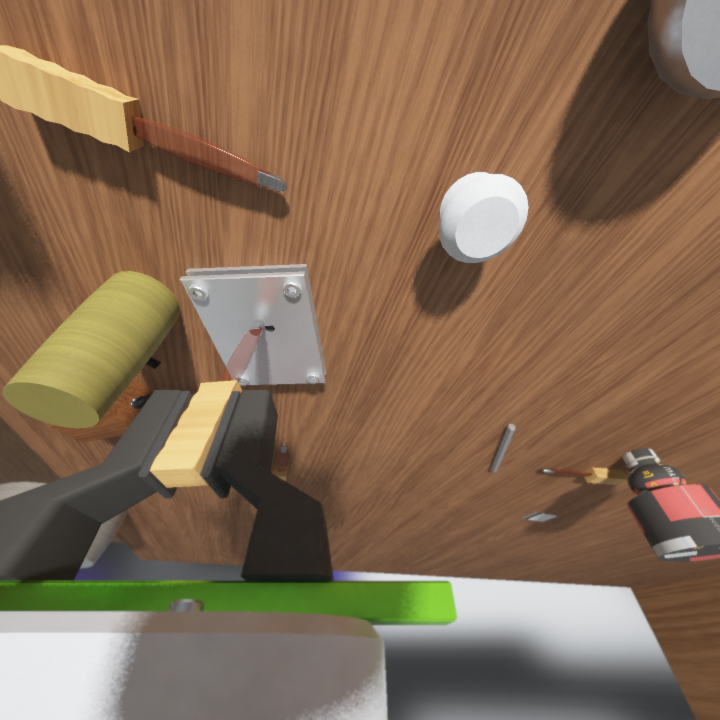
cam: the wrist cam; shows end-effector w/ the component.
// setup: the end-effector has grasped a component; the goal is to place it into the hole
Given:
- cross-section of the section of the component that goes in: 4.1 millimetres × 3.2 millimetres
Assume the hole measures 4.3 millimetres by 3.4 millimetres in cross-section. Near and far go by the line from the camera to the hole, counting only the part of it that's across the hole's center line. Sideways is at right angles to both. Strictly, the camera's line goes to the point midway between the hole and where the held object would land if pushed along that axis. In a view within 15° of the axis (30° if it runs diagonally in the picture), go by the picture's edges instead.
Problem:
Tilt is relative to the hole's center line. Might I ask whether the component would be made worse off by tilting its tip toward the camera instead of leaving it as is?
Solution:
No
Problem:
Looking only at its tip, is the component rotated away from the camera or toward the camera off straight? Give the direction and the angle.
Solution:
Away from the camera, 6°
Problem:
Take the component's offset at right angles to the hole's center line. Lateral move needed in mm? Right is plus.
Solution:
4.7 mm
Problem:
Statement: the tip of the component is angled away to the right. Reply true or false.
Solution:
true
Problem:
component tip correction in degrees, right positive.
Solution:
-4
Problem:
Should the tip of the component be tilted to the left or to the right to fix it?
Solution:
The tip should be tilted to the left.
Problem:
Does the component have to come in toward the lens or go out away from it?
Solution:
out
